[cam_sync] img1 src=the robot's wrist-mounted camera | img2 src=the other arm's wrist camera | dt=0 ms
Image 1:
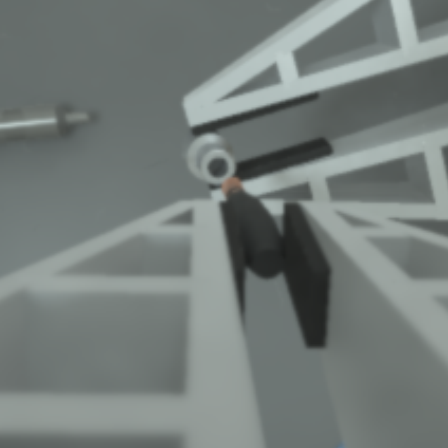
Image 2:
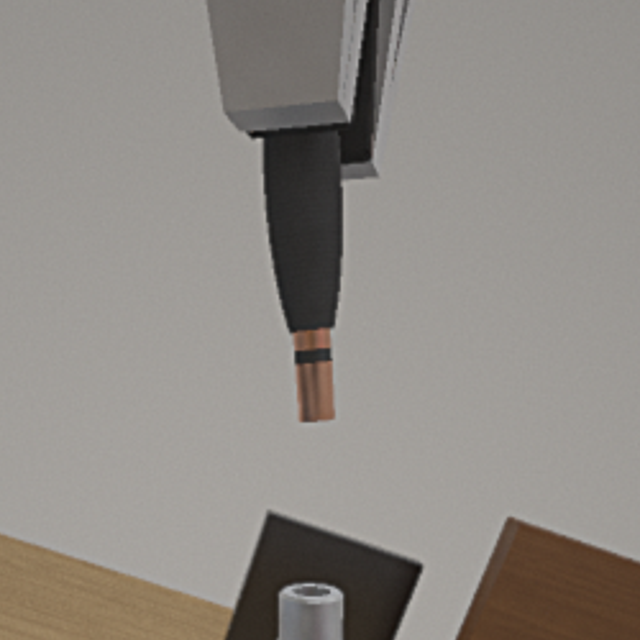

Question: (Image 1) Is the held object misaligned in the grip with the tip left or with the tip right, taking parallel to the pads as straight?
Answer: left
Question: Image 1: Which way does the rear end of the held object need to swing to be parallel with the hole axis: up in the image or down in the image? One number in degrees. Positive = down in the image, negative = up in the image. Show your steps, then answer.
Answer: Tip at (231, 187)
30 mm back along its center line: (264, 256)
If it were straight, that would be at (267, 234)
The difference has a component of 22.1 px down in the image
At about 7.09 px/mm, that's 22.1 / 7.09 = 3.1 mm
Its rear end leans asin(3.1 / 30) = 6° that way, so its tip points up in the image
Answer: -6
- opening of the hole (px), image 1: (218, 167)
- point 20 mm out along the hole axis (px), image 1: (234, 189)
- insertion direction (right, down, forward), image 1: [-0.13, -0.26, 0.96]
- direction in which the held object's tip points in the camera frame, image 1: [-0.12, -0.36, 0.93]
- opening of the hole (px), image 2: (311, 591)
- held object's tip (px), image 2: (317, 420)
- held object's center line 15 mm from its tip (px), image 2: (307, 257)
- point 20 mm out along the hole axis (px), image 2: (318, 397)
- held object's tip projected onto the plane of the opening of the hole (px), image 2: (311, 590)
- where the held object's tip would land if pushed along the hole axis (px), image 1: (217, 168)
